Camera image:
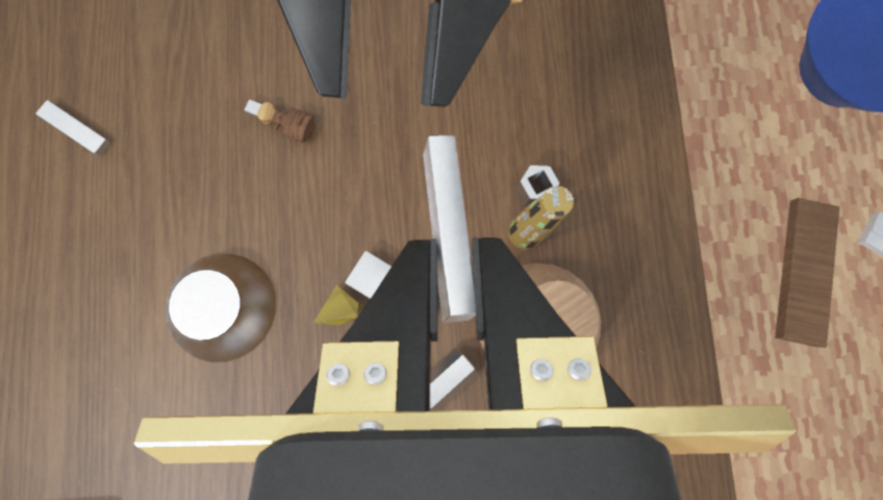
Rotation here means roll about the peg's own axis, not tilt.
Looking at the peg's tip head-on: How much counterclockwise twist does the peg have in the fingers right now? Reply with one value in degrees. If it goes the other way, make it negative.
11
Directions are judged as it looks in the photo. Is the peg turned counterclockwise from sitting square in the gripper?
no
